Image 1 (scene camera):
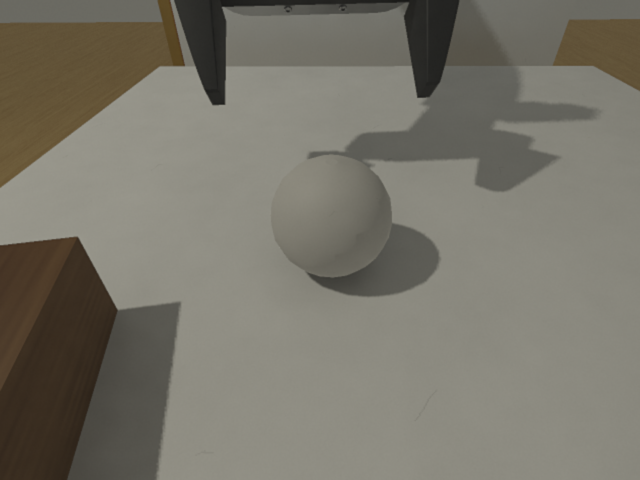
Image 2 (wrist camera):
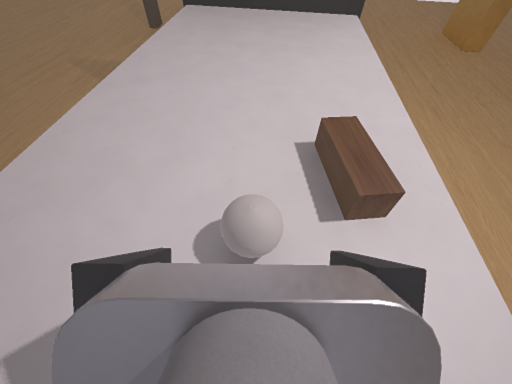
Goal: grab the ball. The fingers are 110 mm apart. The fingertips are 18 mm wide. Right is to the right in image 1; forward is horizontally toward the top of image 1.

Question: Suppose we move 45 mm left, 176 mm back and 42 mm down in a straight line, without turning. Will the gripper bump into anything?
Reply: Yes
